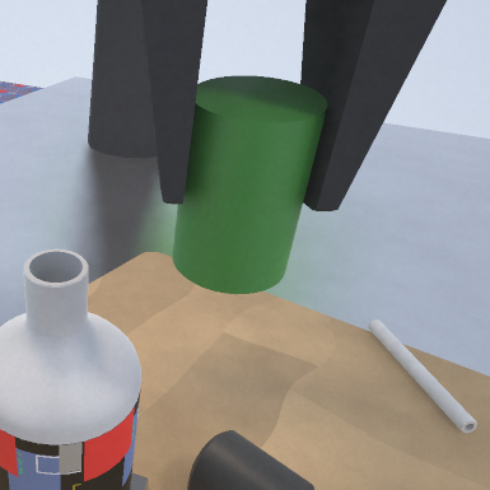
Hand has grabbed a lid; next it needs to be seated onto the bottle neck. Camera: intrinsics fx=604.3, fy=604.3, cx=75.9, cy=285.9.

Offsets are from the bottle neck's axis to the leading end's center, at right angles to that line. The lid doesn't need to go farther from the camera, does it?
Yes, it does.

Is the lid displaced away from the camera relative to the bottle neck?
No

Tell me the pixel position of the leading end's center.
(227, 261)

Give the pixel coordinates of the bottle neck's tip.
(56, 266)

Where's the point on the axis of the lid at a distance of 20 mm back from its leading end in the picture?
(245, 161)

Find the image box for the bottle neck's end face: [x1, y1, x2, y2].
[23, 248, 88, 286]

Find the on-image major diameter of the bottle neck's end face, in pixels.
65

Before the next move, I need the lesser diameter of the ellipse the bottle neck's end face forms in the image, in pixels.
38

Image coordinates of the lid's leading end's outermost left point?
(172, 257)

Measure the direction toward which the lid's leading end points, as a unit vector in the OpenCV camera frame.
[0.00, 0.80, 0.60]

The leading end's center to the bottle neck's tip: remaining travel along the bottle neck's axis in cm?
1.45 cm

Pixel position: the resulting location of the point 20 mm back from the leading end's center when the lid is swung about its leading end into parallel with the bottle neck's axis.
(247, 162)

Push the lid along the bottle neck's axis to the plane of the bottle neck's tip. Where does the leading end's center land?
(216, 320)

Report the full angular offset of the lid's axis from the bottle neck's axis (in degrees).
1
